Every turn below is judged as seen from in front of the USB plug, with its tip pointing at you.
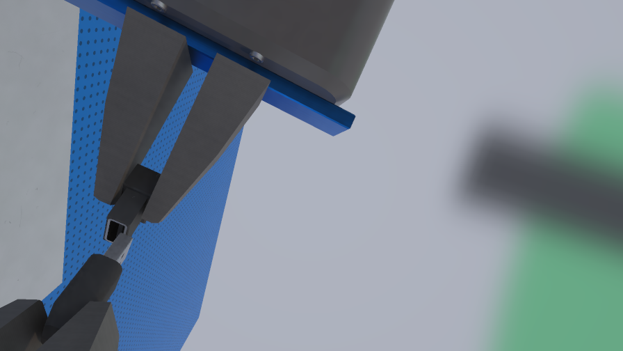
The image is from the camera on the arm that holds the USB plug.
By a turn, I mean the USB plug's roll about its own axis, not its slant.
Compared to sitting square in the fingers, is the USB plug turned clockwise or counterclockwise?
Counterclockwise
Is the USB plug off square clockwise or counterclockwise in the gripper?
Counterclockwise
